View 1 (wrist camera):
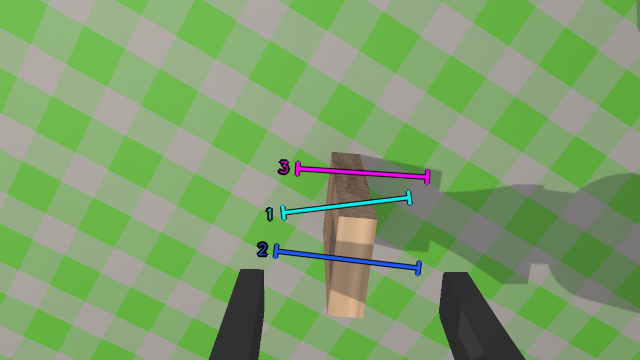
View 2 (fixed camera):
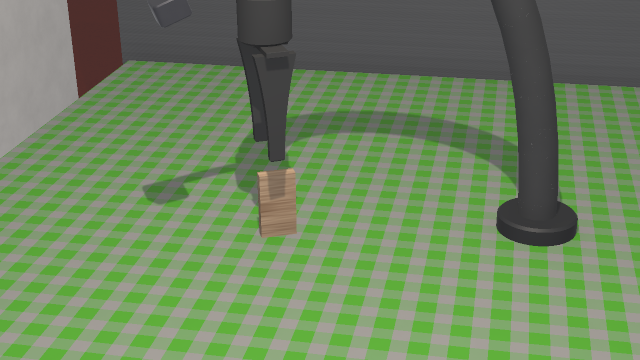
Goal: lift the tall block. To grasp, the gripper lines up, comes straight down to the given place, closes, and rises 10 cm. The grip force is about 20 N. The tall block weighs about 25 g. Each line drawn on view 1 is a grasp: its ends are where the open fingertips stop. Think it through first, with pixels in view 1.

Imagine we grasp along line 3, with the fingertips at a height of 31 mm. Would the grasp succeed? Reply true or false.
Open fingertips: [297, 168] and [427, 177]
Way in: clear.
The fingers overlap it by 44 mm from their tips.
Width at the pads: 14 mm
Once gripped, the pads press on it head-on.
Weight: about 25 g
Center of mass: [345, 225], 19 mm horizontally from the middle of where it's gripped
The pads can hold that.
Answer: true
